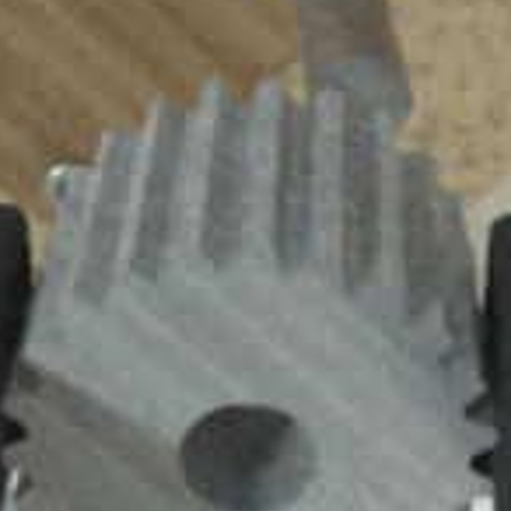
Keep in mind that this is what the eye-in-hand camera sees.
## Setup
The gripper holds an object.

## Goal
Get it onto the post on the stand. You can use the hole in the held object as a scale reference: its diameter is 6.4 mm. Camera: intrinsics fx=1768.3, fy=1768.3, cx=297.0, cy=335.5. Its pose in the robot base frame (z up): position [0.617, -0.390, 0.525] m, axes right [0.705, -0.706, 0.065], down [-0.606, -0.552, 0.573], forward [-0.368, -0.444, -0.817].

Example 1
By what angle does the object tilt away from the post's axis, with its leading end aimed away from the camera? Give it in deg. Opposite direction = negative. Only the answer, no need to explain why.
2
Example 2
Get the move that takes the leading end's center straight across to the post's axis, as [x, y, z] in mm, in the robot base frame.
[7.0, -2.0, 0.0]
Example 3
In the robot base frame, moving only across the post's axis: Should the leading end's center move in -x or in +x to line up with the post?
+x
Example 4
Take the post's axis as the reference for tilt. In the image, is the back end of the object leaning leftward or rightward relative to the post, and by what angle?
Leftward, 5°
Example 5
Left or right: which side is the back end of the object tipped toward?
Left
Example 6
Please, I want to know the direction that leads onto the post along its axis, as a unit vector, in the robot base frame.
[0.00, 0.00, -1.00]
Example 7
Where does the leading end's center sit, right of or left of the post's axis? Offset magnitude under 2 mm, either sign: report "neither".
left
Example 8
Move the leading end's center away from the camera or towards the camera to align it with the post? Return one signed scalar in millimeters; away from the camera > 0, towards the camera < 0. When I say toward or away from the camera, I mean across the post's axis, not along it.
-2.7
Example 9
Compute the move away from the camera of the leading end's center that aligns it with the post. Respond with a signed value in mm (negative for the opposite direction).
-2.7
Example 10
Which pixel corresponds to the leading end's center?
(261, 270)
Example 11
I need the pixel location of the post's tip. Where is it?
(360, 102)
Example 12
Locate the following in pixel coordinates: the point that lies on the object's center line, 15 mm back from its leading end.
(249, 441)
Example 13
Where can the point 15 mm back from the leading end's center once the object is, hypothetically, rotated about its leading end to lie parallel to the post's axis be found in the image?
(277, 447)
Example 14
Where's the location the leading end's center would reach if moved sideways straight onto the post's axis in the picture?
(382, 209)
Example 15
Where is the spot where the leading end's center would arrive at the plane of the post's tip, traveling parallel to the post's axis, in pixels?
(251, 159)
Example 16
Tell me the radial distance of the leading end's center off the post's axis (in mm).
7.2 mm
